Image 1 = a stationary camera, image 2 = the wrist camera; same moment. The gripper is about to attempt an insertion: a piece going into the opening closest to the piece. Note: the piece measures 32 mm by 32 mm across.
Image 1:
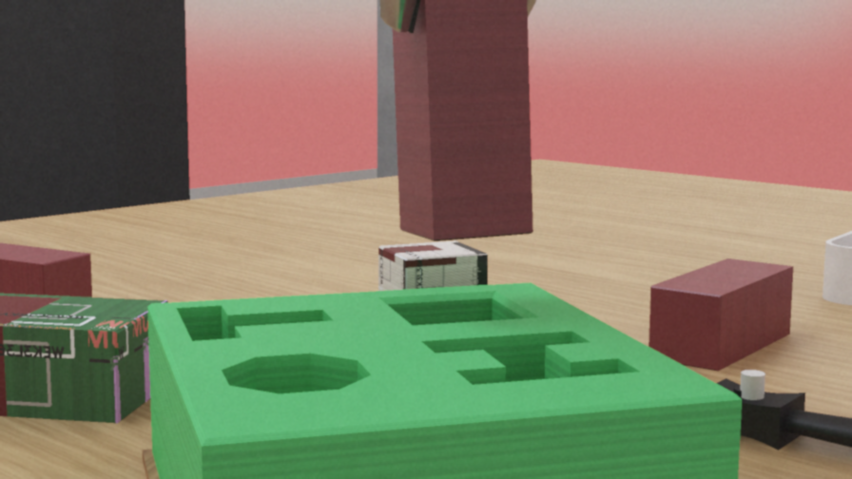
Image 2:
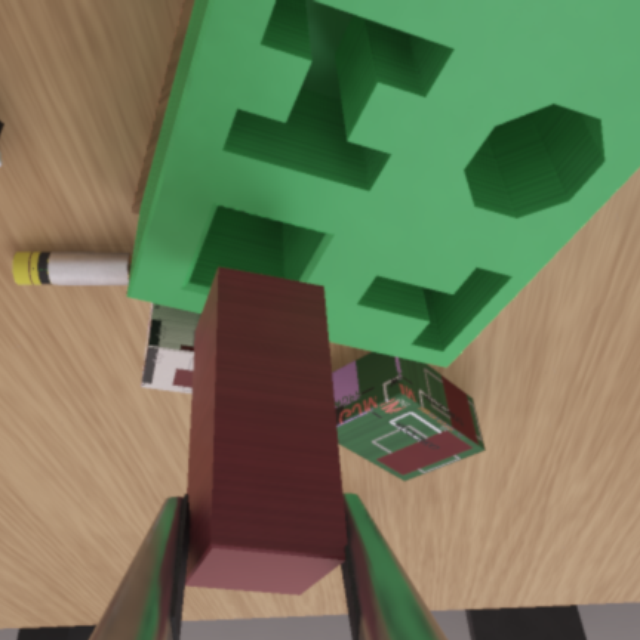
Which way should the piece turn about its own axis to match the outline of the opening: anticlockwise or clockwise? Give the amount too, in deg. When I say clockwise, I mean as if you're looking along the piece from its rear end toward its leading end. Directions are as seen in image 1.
clockwise, 3°
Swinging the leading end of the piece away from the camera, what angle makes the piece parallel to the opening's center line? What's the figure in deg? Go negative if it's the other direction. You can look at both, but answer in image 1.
2
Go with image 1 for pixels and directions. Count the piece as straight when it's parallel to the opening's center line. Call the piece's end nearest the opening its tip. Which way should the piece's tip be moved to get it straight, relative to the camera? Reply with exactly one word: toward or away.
away
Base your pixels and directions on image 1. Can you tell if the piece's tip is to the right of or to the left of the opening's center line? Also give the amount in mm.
right, 2 mm
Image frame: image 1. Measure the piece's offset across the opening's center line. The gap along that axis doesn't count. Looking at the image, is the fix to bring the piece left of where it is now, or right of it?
The fix is to bring it left.
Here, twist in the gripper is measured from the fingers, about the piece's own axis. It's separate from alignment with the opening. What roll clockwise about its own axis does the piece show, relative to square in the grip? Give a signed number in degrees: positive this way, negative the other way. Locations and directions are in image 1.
17
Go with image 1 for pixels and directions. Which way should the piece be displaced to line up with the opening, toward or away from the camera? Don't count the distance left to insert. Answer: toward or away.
away
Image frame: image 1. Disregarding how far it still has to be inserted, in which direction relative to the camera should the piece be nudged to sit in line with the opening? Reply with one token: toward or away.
away
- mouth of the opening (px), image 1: (456, 307)
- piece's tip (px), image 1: (465, 232)
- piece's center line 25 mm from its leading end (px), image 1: (462, 151)
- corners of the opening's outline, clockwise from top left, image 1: (386, 298), (492, 292), (531, 316), (416, 323)
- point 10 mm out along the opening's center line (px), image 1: (456, 276)
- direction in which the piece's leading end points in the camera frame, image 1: [0.04, 0.99, 0.13]
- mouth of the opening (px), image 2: (254, 263)
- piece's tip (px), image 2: (256, 308)
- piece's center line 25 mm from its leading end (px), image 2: (257, 376)
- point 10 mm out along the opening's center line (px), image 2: (254, 284)
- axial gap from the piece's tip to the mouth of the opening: 25 mm
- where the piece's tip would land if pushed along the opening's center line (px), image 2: (256, 252)
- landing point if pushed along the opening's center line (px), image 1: (464, 310)
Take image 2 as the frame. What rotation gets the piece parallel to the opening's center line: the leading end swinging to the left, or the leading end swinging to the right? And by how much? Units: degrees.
0°
